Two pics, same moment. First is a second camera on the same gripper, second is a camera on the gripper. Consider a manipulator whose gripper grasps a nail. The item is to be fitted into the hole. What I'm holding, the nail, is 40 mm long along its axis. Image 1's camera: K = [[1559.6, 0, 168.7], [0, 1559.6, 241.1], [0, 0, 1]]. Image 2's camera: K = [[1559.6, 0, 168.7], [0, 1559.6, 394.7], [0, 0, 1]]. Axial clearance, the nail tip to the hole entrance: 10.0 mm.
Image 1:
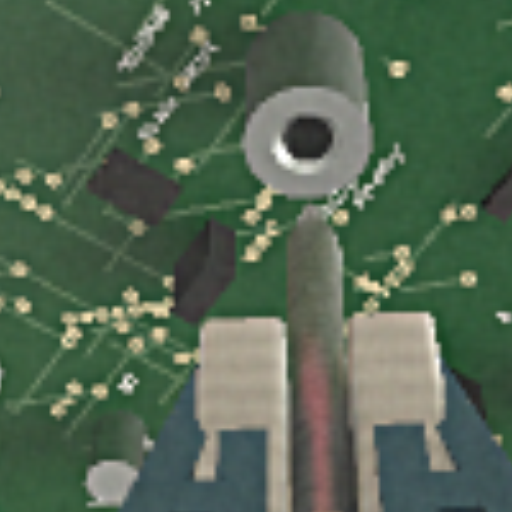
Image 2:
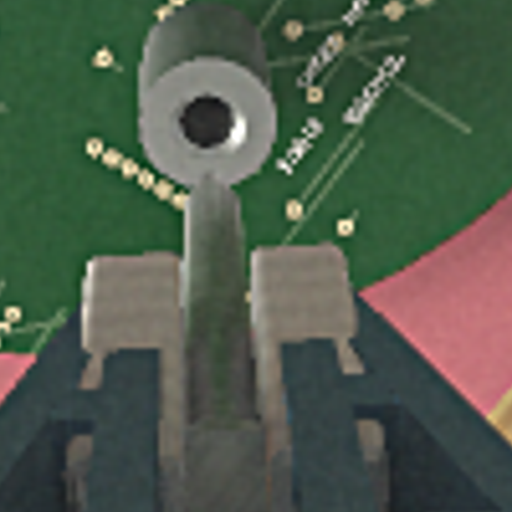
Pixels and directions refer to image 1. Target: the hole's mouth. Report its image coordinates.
(307, 143)
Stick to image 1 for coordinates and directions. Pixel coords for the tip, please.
(310, 206)
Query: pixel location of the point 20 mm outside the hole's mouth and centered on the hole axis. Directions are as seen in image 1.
(312, 277)
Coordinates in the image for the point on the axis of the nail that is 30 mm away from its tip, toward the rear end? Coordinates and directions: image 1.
(322, 461)
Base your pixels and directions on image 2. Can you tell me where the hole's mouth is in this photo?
(207, 125)
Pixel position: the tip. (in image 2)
(210, 176)
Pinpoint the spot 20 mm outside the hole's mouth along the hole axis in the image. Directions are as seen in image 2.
(214, 235)
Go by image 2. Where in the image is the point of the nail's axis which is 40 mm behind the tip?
(227, 499)
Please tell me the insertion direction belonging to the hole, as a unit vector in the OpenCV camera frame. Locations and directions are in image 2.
[0.00, -0.50, 0.86]
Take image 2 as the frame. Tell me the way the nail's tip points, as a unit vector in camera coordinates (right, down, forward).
[0.00, -0.51, 0.86]
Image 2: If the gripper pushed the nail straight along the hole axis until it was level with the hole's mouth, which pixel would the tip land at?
(207, 125)
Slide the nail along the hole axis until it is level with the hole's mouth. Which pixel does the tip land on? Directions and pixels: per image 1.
(308, 143)
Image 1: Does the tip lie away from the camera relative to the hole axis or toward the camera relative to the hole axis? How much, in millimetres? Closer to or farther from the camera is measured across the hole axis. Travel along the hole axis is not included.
0.0 mm
